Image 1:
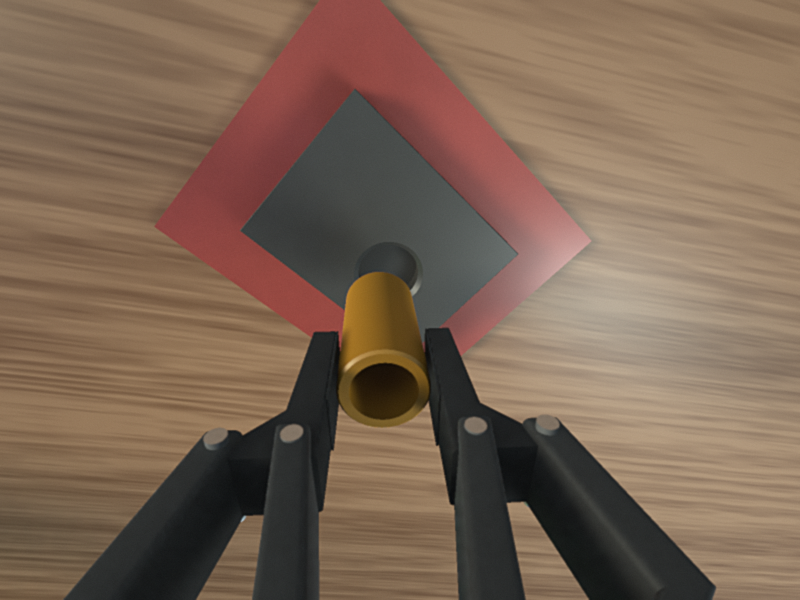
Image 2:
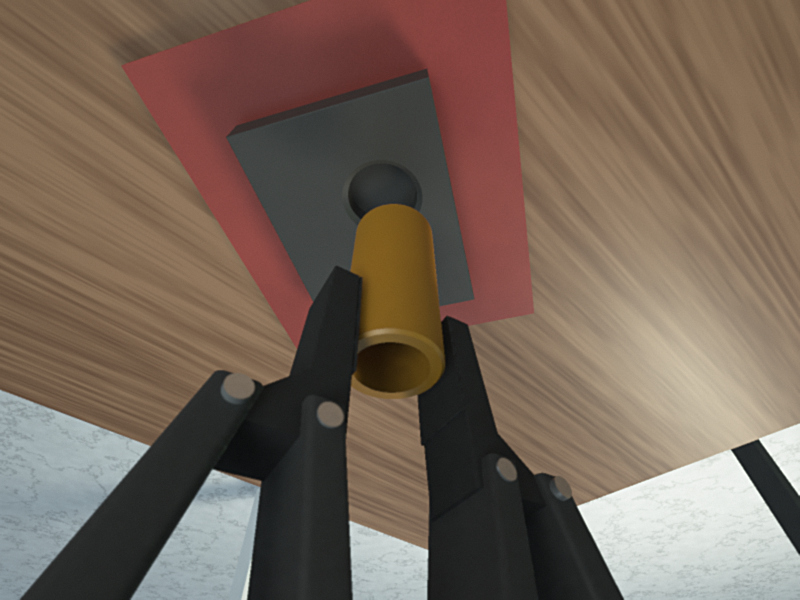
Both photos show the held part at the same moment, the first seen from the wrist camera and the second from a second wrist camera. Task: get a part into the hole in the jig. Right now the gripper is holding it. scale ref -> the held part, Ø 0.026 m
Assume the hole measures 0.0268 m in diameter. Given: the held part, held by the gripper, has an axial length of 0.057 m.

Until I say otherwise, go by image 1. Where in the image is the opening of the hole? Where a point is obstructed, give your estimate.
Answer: x=388, y=274
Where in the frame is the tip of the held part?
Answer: x=379, y=302
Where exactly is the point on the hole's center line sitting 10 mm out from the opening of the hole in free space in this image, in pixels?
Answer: x=389, y=284
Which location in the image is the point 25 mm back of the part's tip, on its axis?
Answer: x=381, y=334
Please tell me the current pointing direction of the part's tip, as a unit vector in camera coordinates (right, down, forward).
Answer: [-0.07, -0.42, 0.90]
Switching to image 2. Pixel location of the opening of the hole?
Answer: x=382, y=199
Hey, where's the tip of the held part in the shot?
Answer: x=394, y=238
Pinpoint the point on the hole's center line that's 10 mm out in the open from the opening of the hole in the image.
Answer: x=381, y=211
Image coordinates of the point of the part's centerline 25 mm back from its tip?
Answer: x=393, y=285
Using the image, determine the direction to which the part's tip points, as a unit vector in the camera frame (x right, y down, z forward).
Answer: [0.00, -0.66, 0.75]
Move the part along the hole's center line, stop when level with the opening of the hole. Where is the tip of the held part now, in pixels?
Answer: x=394, y=203
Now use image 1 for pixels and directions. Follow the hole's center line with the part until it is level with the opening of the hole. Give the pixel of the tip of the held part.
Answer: x=377, y=277
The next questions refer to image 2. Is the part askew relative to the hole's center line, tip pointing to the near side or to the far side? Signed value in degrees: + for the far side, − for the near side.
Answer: -1
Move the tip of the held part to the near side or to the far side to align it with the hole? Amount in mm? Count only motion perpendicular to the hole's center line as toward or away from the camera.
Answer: 1.4 mm to the near side
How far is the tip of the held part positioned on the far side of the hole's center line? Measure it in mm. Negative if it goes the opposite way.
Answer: 1.4
